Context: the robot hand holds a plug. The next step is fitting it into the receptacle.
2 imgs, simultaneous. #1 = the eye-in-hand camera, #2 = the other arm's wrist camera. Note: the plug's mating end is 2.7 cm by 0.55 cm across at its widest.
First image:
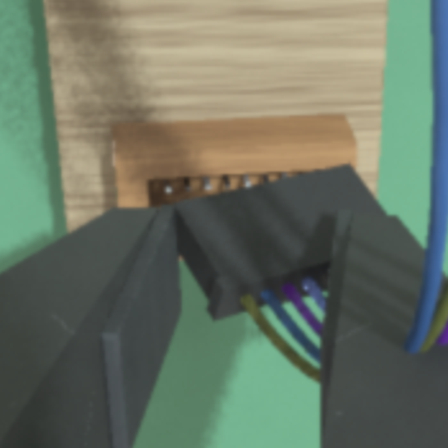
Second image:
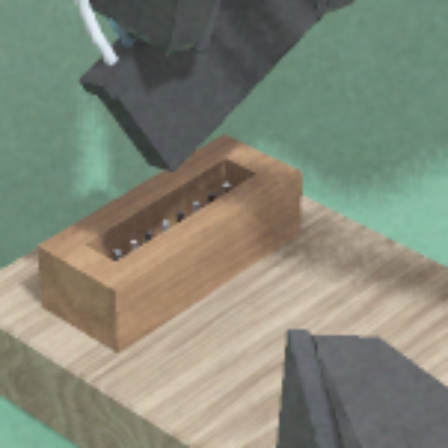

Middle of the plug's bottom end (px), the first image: (260, 195)
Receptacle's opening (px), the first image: (239, 190)
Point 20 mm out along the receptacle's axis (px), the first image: (258, 258)
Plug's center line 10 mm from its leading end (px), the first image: (297, 249)
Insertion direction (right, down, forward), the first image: [-0.24, -0.54, 0.80]
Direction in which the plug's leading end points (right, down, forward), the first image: [-0.53, -0.74, 0.41]
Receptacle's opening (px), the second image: (172, 208)
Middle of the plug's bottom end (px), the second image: (235, 92)
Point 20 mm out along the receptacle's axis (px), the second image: (170, 76)
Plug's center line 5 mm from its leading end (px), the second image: (215, 62)
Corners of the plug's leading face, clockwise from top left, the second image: (295, 14), (321, 18), (174, 174), (150, 167)
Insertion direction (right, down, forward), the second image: [0.05, 0.74, 0.67]
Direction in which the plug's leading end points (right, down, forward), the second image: [0.55, 0.63, 0.55]
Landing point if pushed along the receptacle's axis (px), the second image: (234, 240)
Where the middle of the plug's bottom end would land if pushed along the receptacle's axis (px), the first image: (238, 124)

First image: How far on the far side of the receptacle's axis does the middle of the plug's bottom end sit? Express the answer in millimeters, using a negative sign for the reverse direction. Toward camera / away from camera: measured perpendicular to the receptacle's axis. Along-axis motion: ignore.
-11

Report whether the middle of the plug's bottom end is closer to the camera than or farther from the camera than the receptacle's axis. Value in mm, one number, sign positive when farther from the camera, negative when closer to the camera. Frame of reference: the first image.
-11

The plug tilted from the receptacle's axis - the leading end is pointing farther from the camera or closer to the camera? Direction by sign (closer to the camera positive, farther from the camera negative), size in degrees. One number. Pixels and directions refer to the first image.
27

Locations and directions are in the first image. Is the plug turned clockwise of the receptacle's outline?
Yes.

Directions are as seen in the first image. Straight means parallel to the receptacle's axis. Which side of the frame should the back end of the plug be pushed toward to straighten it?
Left

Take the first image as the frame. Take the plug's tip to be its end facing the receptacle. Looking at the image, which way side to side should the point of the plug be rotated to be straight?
Right

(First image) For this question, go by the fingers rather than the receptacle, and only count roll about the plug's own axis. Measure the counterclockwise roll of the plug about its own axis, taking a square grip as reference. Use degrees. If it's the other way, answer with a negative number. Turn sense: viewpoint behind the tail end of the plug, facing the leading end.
-20

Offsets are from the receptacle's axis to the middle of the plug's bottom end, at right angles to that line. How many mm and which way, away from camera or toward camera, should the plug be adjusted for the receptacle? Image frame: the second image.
7 mm away from the camera.

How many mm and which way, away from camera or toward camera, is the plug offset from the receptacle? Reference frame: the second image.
7 mm toward the camera.
